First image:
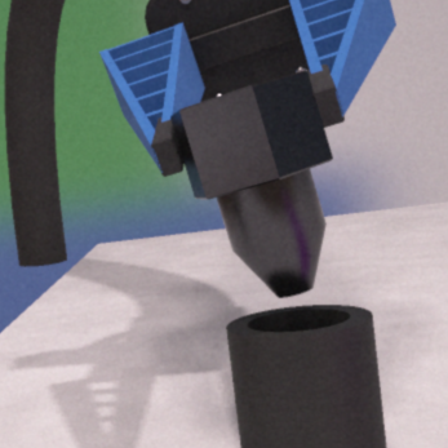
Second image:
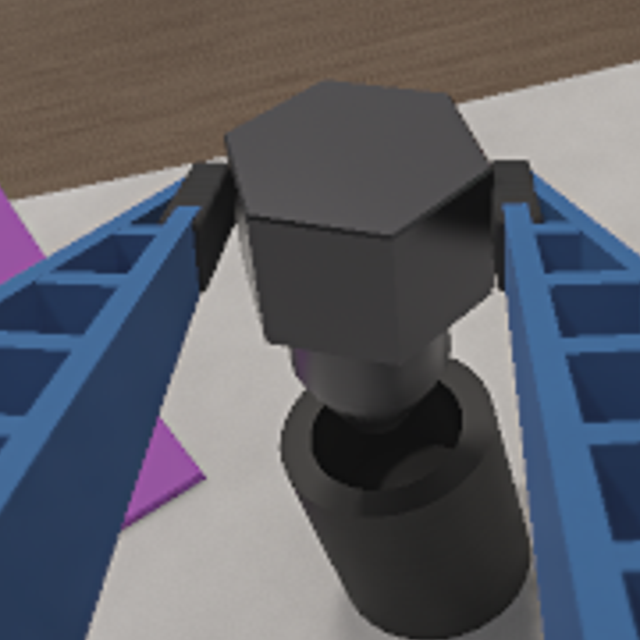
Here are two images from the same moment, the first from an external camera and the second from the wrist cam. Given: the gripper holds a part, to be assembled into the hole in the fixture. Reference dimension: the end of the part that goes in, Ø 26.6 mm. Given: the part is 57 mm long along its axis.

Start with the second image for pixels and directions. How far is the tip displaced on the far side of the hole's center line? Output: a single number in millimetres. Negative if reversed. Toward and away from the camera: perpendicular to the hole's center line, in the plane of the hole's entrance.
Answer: -2
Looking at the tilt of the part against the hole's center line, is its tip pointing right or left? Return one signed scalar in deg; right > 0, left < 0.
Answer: -10
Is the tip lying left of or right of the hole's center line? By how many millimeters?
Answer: left, 1 mm
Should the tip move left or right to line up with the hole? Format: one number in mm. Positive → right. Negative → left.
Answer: 1
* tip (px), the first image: (295,291)
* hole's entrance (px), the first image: (298,320)
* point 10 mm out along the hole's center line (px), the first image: (294,284)
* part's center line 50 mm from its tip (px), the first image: (243,118)
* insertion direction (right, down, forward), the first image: [0.13, 0.99, 0.09]
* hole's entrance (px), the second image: (385,428)
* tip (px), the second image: (375,412)
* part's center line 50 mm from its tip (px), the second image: (357,188)
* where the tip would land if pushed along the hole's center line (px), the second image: (385,437)
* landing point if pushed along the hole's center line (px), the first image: (298,318)
